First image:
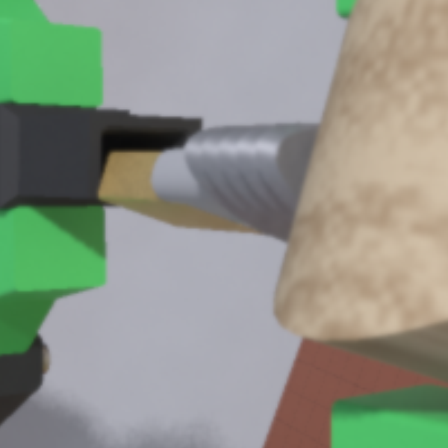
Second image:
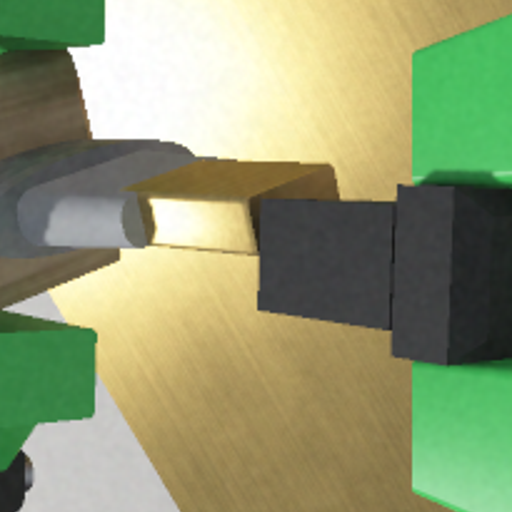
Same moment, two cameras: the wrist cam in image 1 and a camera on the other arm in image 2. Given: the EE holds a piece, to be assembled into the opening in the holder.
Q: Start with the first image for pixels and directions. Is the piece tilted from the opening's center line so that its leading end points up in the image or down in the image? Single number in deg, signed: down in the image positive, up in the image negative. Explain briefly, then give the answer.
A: Leading end at [144, 190]
30 mm back along its center line: [321, 197]
If it were straight, that would be at [339, 197]
The difference has a component of 0.3 px down in the image
At about 11.64 px/mm, that's 0.3 / 11.64 = 0.0 mm
Its tail end leans asin(0.0 / 30) = 0° that way
Answer: 0
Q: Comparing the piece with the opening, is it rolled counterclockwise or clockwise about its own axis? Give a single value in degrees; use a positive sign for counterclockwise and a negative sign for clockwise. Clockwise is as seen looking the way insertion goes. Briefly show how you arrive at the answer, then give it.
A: Across its leading end, its midline runs from [138, 212] to [151, 168]
Matched to the opening, that would run from [144, 213] to [144, 167]
So it's rolled about 18° clockwise
Answer: -18
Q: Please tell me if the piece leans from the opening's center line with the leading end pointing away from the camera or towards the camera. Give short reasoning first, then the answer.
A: Leading end at [144, 190]
30 mm back along its center line: [321, 197]
If it were straight, that would be at [339, 197]
The difference has a component of 18.3 px towards the camera
At about 8.56 px/mm, that's 18.3 / 8.56 = 2.1 mm
Its tail end leans asin(2.1 / 30) = 4° that way, so its leading end points away from the camera
Answer: Away
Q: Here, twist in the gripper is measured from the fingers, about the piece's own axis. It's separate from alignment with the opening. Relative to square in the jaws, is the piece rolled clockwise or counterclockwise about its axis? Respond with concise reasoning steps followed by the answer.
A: Across its leading end, its midline runs from [138, 212] to [151, 168]
Square in the fingers, that would run from [144, 213] to [144, 167]
So it's rolled about 18° clockwise
Answer: Clockwise
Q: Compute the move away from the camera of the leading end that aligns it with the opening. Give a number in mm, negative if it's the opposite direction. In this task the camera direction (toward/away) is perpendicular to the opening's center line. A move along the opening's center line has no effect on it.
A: 1.7
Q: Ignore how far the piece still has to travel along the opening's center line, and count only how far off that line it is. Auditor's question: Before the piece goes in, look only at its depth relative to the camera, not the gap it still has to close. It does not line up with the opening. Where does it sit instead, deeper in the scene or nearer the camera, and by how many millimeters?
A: Nearer the camera, 1.7 mm
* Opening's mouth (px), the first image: [147, 156]
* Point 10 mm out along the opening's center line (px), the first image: [203, 156]
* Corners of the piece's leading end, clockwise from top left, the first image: [110, 153], [190, 183], [177, 226], [96, 198]
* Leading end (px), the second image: [297, 208]
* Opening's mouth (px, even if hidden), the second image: [328, 253]
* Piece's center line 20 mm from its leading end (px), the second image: [146, 199]
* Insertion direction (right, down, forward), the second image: [0.69, 0.05, -0.73]
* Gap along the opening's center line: 2.1 mm
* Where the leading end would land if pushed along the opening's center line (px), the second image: [313, 209]
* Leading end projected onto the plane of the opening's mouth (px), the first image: [133, 190]
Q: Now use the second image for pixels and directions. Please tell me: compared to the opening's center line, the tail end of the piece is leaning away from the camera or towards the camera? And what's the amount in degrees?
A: 4 deg towards
